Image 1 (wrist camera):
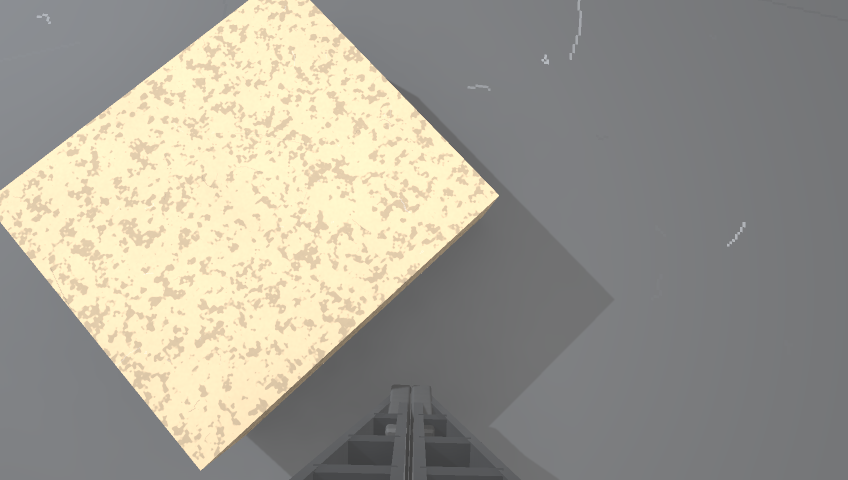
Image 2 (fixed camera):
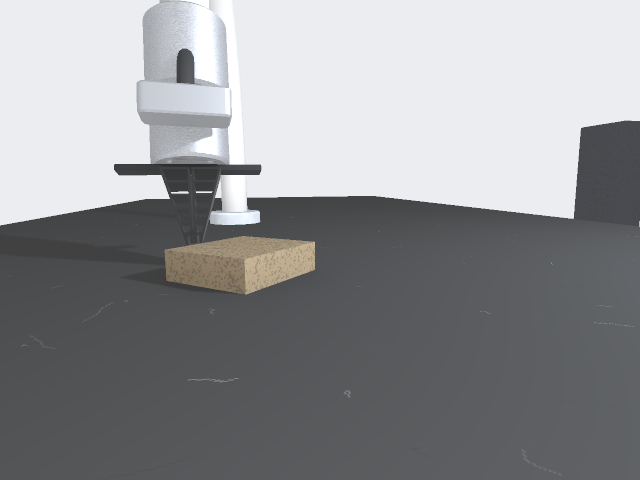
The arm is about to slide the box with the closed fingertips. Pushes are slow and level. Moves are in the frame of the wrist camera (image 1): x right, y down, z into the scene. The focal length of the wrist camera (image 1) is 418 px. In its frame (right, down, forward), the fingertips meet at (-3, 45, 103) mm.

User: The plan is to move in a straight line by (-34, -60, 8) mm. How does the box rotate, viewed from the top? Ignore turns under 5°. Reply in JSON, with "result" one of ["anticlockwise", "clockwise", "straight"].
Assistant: {"result": "anticlockwise"}

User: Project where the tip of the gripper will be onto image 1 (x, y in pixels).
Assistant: (283, 184)

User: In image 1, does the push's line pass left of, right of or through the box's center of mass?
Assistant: Right of it
